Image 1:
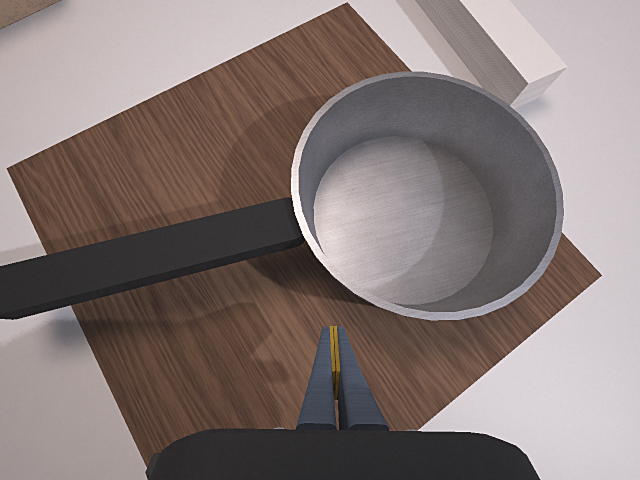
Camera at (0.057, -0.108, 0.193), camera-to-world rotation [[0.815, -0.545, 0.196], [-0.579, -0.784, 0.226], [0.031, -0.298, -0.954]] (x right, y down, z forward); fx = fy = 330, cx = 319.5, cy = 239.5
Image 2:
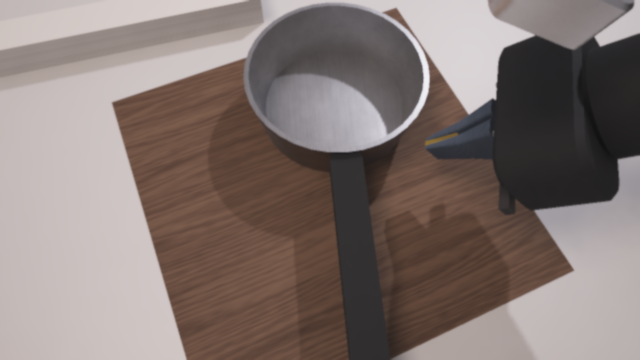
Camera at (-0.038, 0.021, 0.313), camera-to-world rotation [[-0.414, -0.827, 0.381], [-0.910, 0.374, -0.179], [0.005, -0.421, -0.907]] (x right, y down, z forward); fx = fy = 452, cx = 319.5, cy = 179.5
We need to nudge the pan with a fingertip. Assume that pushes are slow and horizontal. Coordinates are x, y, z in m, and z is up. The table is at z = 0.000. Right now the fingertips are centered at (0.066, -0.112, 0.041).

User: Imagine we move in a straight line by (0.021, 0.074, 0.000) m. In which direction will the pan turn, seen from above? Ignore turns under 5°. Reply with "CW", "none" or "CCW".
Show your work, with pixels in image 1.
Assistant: The push goes from (332, 339) to (279, 189).
In image 1, it goes mostly up.
The center of mass is at (390, 209). Projected to the push's height, it's at (401, 192).
The push's line passes left of the center of mass.
Pushing up, left of the center of mass, turns it clockwise.
Answer: CW

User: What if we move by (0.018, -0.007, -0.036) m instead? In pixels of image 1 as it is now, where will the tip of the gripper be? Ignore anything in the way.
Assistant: (360, 331)

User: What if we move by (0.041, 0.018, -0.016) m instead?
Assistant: (373, 263)

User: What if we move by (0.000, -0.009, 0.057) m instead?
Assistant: (366, 366)

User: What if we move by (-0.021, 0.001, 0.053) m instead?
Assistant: (281, 378)

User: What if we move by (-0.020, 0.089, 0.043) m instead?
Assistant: (152, 165)

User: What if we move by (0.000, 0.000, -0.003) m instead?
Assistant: (331, 339)

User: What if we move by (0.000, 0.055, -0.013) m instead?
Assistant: (267, 248)
